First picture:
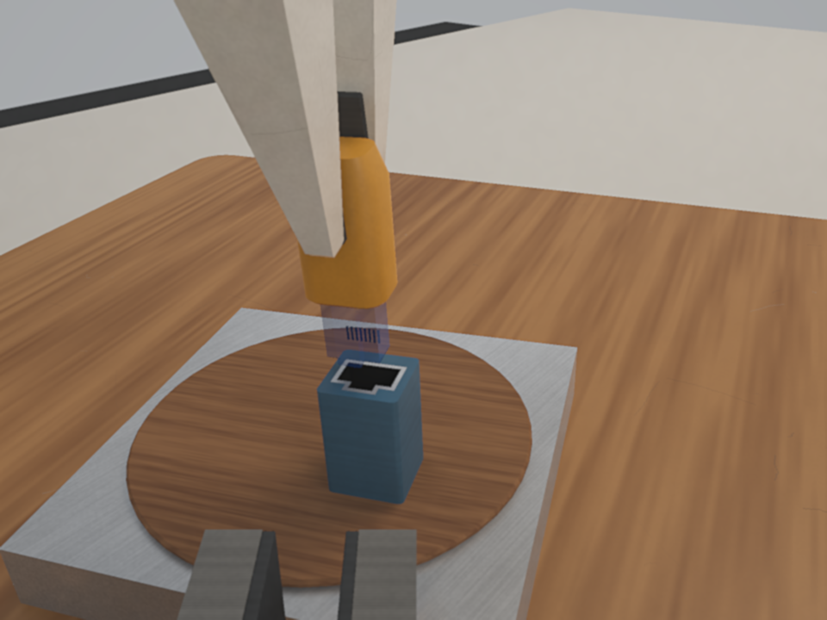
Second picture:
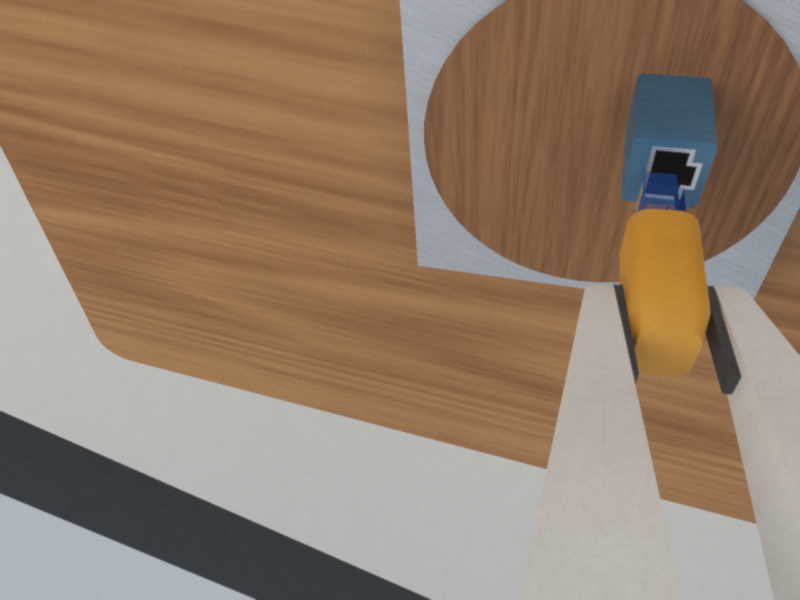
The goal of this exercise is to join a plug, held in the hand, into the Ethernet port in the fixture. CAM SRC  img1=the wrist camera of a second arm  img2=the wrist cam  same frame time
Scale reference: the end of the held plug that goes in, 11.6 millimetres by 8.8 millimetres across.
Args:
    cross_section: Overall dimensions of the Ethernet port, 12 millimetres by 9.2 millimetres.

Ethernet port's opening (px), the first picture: x=369, y=374
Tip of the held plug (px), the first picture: x=358, y=352
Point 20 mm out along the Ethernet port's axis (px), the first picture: x=362, y=289
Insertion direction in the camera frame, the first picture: [0.04, 0.87, 0.48]
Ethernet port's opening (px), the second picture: x=666, y=173
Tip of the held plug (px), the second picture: x=654, y=193
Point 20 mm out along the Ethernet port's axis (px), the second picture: x=666, y=234
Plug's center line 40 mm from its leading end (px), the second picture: x=663, y=332
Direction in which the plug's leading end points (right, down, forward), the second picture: [0.21, -0.74, 0.64]
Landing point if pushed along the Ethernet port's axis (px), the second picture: x=654, y=182
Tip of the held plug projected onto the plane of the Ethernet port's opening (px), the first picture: x=360, y=368
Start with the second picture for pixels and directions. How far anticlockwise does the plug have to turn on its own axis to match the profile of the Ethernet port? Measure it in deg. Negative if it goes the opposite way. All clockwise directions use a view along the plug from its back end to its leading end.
0
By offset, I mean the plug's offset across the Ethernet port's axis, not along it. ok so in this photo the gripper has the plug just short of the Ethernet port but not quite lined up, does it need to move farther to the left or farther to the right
farther to the right
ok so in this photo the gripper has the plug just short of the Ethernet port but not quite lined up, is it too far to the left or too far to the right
too far to the left
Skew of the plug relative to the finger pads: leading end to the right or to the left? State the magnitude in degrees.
Right, 7°
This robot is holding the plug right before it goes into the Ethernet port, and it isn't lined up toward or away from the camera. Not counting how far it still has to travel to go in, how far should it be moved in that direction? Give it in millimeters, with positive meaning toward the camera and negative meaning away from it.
+2.3 mm
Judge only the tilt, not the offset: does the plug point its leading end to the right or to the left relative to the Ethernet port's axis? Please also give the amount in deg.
Left, 3°
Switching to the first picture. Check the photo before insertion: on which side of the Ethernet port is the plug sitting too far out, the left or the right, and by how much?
The left, 1.8 mm
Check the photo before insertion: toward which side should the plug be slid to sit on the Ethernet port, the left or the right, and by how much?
The right, 1.8 mm
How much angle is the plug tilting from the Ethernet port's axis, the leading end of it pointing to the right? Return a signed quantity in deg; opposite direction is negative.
1
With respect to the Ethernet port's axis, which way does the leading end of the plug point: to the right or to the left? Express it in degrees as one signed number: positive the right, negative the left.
1
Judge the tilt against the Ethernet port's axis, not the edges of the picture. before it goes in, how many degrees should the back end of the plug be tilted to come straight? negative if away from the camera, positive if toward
-3°
